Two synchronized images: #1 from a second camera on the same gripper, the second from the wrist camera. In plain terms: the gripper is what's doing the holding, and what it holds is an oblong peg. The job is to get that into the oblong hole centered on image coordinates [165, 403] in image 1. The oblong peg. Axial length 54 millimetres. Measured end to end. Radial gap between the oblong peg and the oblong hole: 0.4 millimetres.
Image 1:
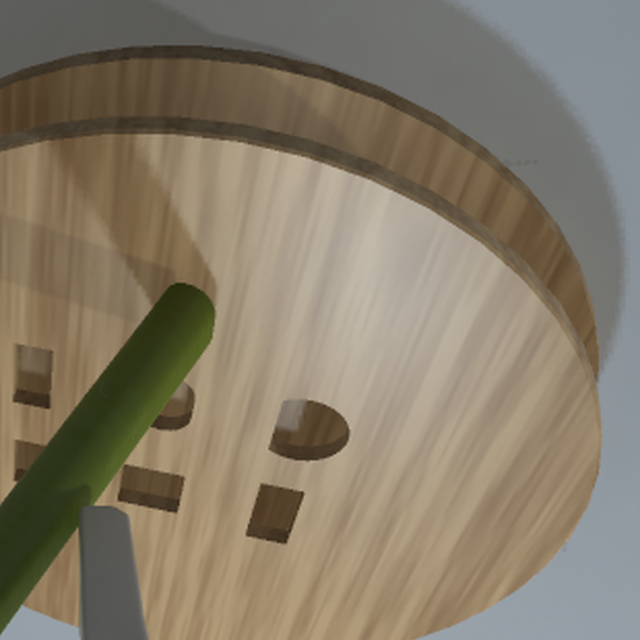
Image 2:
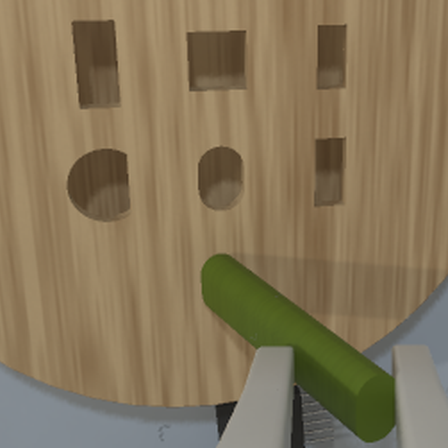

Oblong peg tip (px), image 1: (188, 316)
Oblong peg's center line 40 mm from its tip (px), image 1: (31, 526)
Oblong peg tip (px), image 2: (219, 281)
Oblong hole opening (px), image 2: (221, 179)
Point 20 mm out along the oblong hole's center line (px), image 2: (237, 219)
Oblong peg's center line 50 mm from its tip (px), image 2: (362, 397)
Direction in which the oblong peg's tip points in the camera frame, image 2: [-0.54, -0.36, 0.77]
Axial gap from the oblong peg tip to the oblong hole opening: 1.4 mm
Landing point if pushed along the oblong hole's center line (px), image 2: (218, 278)
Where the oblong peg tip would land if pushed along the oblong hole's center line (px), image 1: (190, 309)
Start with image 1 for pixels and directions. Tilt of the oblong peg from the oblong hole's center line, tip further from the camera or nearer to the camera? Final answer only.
Nearer
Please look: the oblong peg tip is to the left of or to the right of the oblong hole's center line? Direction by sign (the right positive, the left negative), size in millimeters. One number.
0.4
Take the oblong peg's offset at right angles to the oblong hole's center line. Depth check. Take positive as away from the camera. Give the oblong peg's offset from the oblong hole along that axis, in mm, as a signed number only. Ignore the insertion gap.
-20.0
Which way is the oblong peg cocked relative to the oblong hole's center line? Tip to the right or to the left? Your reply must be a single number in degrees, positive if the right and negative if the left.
18.1
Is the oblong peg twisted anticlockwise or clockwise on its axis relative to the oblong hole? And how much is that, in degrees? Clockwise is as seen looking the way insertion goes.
Anticlockwise, 1.8°
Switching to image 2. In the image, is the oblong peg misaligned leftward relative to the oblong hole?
Yes
